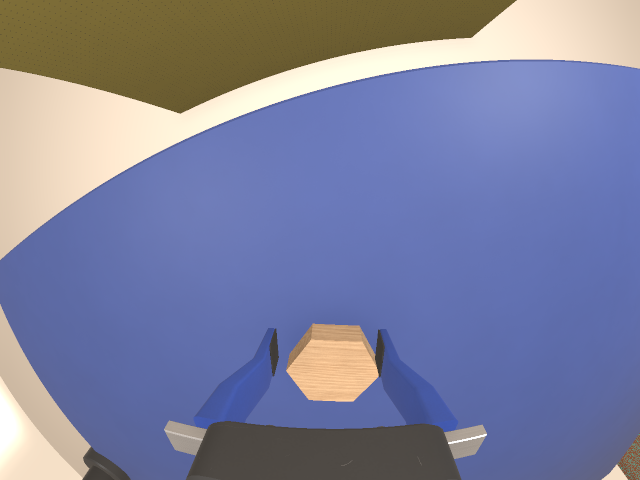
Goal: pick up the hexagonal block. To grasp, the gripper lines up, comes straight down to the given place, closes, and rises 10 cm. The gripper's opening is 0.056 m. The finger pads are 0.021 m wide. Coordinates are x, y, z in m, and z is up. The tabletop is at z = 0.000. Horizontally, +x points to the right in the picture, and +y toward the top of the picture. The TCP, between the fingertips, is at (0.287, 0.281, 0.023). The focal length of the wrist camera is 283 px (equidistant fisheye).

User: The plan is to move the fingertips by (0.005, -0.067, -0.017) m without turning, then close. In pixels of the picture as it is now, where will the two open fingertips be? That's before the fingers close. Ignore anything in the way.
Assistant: (295, 402) and (371, 402)

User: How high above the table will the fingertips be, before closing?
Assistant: 0.007 m

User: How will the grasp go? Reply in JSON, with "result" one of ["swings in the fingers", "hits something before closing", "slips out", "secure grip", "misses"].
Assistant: {"result": "misses"}
